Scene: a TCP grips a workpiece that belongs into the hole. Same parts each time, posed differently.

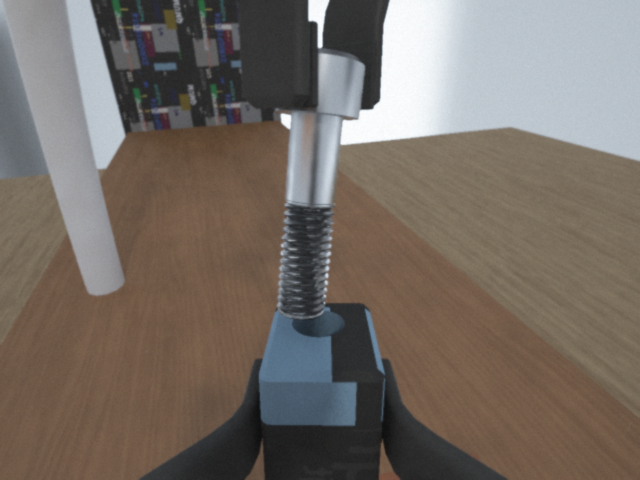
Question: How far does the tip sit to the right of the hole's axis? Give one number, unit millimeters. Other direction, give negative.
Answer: -4

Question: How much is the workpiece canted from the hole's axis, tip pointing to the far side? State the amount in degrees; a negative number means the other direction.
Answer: -3

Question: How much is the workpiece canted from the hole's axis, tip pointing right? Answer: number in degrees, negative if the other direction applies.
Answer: -5

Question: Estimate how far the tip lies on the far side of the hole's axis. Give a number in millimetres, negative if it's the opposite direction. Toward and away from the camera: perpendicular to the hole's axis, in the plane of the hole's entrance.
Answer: -1
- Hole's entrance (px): (318, 322)
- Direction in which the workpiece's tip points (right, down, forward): [-0.09, 0.97, 0.23]

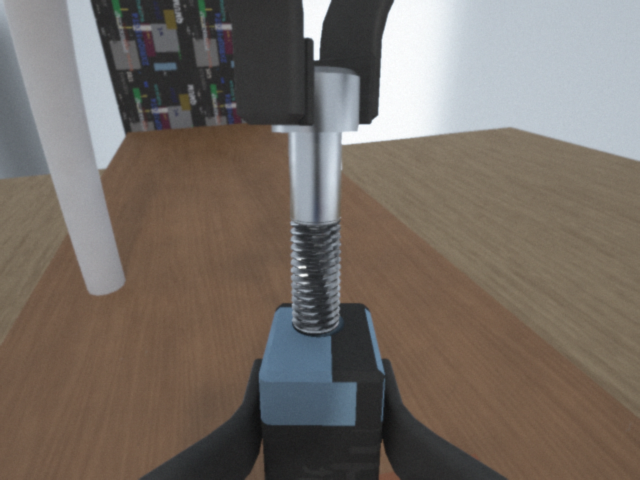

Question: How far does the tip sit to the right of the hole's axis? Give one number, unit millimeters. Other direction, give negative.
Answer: -1

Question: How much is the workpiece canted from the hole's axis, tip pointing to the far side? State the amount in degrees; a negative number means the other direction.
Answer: 0

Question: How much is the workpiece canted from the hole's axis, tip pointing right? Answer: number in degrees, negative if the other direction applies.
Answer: 0

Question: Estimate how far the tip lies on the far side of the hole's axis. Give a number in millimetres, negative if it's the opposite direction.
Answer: -2
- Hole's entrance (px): (318, 322)
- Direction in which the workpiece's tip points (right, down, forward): [0.00, 0.96, 0.29]

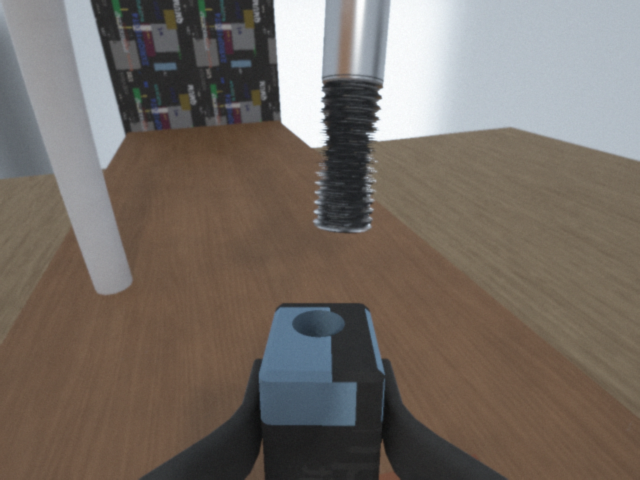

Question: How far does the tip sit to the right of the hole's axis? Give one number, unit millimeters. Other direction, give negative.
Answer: 5

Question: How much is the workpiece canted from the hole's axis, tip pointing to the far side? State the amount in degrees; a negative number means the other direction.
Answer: -5

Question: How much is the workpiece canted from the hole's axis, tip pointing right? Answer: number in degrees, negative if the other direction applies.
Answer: -3

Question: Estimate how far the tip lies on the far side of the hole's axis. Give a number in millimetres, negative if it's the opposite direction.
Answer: -12
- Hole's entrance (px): (318, 322)
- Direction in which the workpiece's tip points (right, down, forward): [-0.05, 0.98, 0.21]
